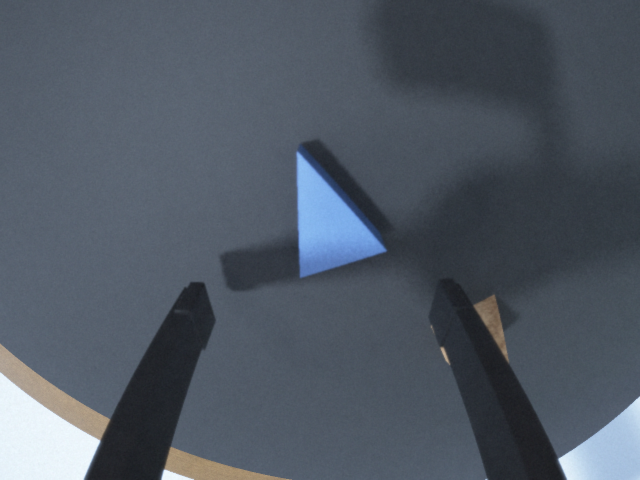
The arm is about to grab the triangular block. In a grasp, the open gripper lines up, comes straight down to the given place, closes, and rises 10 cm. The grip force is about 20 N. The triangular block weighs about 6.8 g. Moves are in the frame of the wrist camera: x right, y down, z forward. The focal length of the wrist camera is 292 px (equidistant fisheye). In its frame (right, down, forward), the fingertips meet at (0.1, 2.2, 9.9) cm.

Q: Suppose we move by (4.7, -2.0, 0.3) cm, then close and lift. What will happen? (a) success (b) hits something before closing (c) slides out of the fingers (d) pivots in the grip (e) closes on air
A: b

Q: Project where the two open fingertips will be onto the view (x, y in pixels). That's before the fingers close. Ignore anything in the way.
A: (341, 246) and (528, 242)

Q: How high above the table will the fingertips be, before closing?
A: 0.5 cm
